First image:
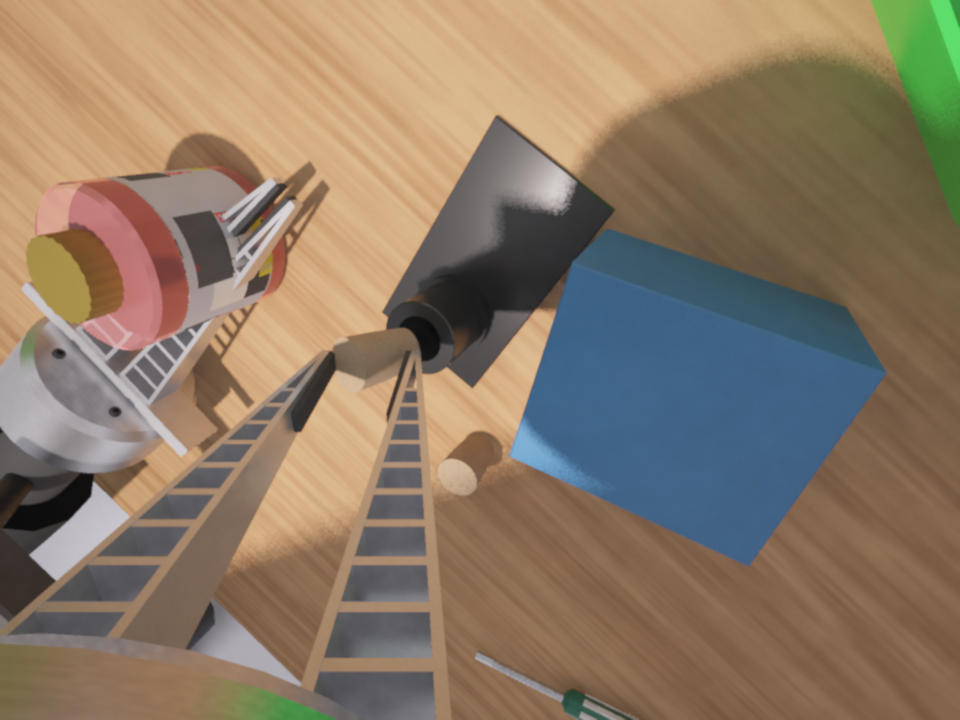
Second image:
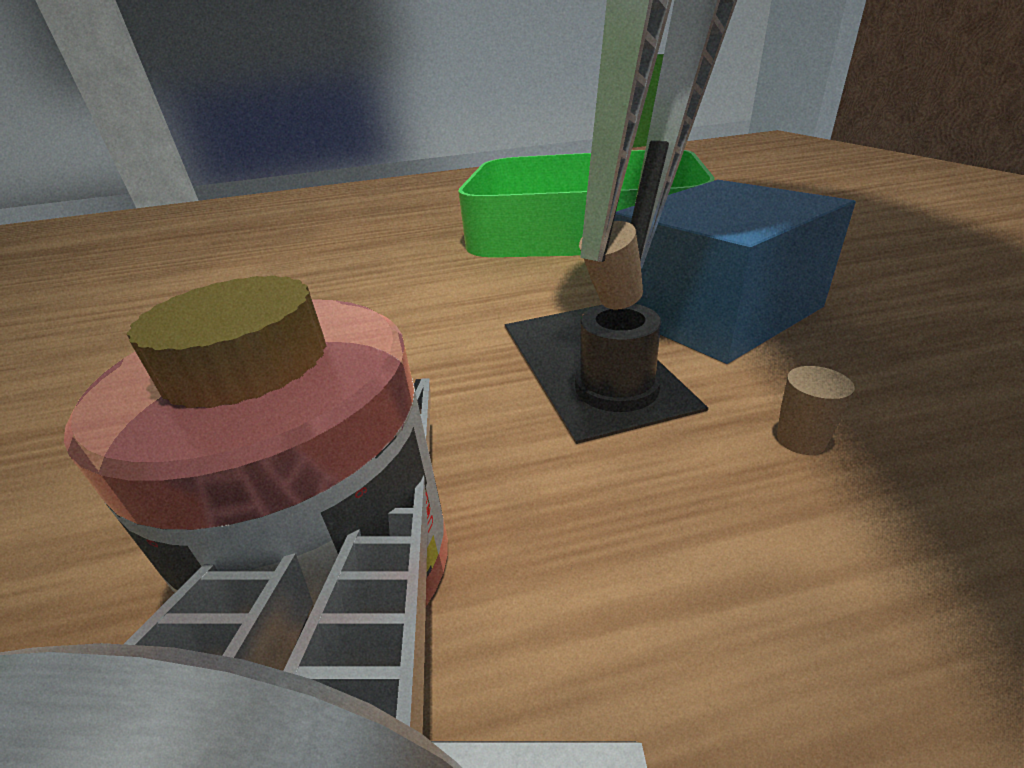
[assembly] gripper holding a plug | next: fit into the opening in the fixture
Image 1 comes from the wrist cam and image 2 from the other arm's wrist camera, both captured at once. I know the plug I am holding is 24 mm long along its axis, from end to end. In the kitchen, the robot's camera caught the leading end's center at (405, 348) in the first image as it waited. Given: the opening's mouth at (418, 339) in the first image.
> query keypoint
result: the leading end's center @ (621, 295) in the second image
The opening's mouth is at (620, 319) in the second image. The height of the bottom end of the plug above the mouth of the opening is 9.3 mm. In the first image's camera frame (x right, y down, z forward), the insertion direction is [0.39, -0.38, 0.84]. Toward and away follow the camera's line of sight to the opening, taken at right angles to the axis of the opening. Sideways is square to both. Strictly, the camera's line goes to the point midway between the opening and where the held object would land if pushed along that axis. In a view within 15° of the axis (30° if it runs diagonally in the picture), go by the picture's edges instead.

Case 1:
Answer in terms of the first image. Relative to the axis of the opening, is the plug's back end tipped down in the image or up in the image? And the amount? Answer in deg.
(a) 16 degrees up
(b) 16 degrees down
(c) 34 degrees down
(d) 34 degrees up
a
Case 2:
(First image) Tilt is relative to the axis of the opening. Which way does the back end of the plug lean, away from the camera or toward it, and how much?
Away from the camera, 12 degrees.
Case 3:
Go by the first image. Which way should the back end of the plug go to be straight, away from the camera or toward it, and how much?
Toward the camera, 12 degrees.
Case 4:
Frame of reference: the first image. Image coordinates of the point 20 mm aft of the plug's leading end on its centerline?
(357, 362)
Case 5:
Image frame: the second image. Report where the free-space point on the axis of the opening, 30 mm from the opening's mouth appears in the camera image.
(624, 236)
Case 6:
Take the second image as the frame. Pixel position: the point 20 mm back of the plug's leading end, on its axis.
(609, 247)
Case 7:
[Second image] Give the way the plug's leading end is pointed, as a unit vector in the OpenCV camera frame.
[0.35, 0.65, 0.68]
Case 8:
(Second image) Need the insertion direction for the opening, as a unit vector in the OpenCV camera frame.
[0.07, 0.83, 0.56]
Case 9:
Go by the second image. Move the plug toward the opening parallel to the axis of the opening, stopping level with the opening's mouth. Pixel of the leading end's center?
(620, 319)
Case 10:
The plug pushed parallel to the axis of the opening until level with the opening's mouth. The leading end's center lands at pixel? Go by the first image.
(418, 339)
